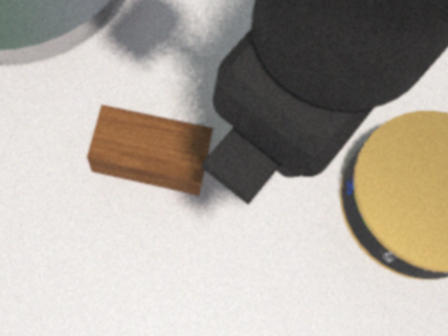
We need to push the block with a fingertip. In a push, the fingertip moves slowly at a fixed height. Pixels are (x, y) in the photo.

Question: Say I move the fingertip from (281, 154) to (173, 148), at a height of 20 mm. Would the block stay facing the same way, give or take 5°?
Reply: Yes.

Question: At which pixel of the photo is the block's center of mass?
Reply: (150, 150)

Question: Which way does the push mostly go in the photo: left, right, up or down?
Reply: left
